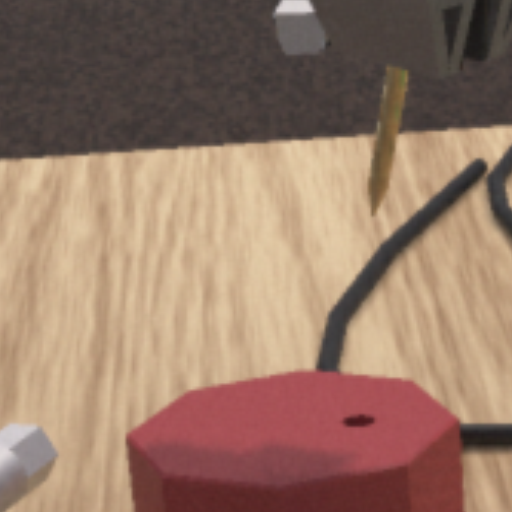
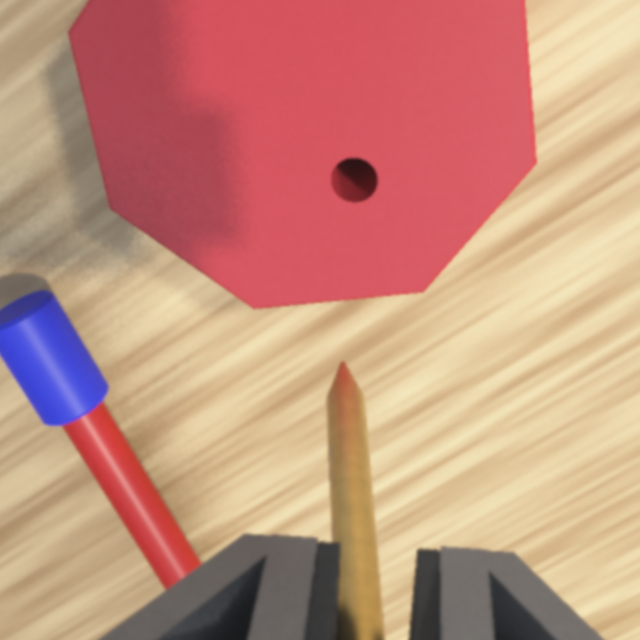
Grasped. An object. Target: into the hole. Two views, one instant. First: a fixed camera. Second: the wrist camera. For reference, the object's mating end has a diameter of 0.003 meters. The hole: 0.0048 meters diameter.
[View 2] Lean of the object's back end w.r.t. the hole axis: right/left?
Right
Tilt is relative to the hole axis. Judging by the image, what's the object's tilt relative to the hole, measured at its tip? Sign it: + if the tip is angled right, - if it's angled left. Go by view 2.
-8°
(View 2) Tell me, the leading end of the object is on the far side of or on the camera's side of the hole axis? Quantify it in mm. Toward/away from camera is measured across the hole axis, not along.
4.2 mm to the far side
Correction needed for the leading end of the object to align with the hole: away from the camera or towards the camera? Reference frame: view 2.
Towards
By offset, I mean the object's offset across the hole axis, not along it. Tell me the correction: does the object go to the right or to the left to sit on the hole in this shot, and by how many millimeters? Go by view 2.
To the left, 1.7 millimeters
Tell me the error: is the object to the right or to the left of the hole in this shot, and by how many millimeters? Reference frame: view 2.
To the right, 1.7 millimeters
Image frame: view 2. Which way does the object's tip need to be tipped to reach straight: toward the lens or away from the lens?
Away from the lens, by 10°.
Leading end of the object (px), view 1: [372, 216]
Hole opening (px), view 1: [358, 421]
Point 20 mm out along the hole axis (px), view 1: [348, 290]
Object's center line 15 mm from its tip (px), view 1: [390, 114]
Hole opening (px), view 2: [354, 180]
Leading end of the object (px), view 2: [342, 363]
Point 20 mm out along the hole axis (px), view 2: [339, 256]
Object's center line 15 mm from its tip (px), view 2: [351, 502]
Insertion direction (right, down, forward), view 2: [0.03, -0.43, 0.90]
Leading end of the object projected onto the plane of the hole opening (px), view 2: [364, 221]
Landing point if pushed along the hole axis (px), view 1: [388, 422]
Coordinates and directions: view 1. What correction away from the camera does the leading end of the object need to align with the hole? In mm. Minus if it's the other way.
1.6
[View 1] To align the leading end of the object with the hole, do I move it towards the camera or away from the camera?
Away
